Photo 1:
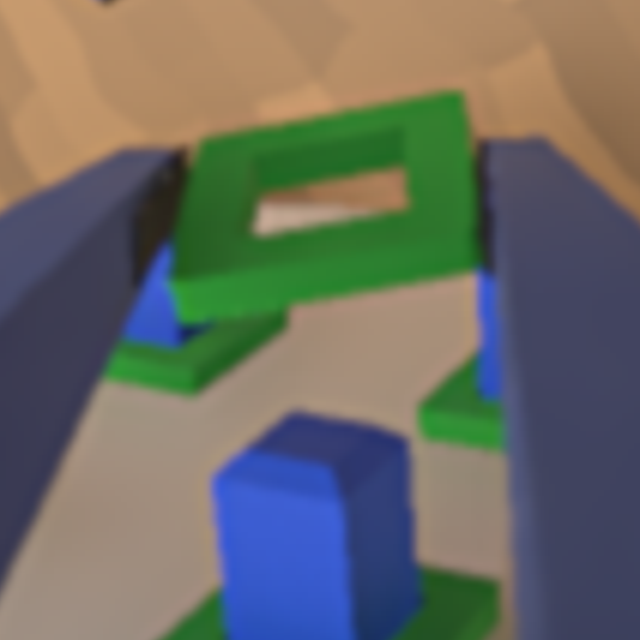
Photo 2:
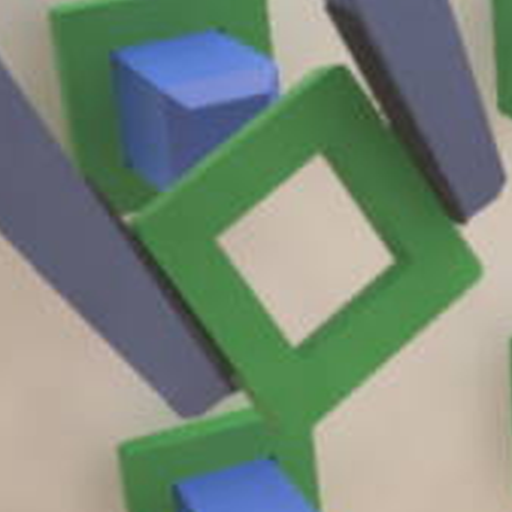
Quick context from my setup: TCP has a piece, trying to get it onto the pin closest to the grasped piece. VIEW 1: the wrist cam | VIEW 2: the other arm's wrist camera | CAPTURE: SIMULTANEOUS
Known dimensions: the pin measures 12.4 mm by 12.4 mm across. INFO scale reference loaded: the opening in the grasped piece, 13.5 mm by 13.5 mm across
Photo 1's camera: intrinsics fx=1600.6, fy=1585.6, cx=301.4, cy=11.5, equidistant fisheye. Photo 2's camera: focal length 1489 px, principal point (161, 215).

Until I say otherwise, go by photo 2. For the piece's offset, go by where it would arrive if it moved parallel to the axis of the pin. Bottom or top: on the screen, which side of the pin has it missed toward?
bottom
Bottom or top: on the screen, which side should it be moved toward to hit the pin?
top
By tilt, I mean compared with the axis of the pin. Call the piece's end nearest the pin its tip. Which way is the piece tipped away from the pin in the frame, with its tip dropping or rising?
dropping
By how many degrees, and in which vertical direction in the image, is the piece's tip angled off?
14.5° down
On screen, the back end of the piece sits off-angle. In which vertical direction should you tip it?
Down
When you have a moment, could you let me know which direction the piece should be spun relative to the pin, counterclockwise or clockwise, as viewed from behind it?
Clockwise
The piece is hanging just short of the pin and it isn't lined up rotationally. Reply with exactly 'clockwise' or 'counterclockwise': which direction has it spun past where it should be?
counterclockwise
